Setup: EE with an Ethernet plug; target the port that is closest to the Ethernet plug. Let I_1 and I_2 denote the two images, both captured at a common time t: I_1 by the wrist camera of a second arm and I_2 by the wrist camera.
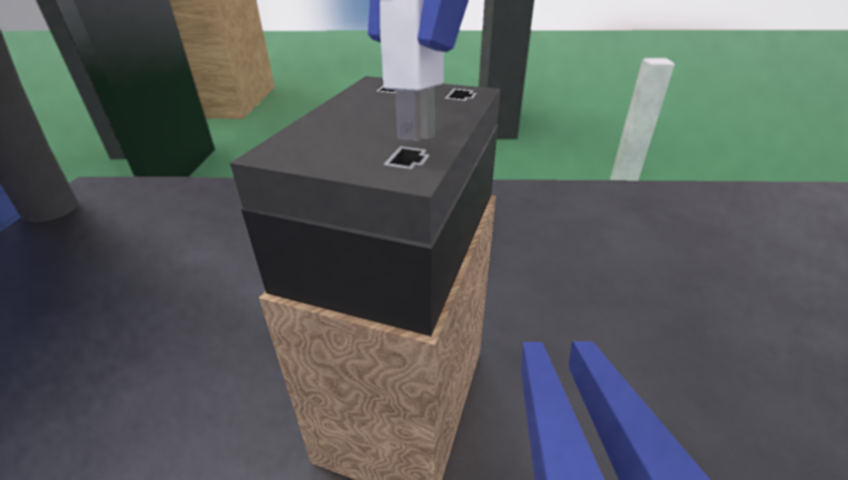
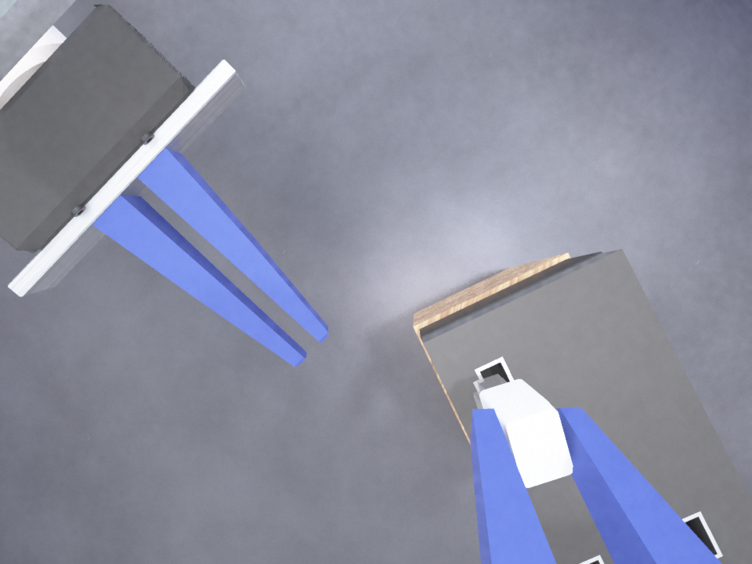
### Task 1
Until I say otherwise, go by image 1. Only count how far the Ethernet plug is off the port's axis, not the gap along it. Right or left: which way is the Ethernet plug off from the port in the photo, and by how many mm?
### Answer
Right, 3 mm

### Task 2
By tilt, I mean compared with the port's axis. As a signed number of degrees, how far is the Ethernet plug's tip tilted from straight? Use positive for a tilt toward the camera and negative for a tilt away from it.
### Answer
+9°

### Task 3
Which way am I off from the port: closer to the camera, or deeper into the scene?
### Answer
Closer to the camera.

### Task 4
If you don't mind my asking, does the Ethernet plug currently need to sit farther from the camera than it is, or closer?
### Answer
farther

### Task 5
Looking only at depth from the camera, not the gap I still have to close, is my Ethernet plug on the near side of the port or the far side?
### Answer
It's on the near side.
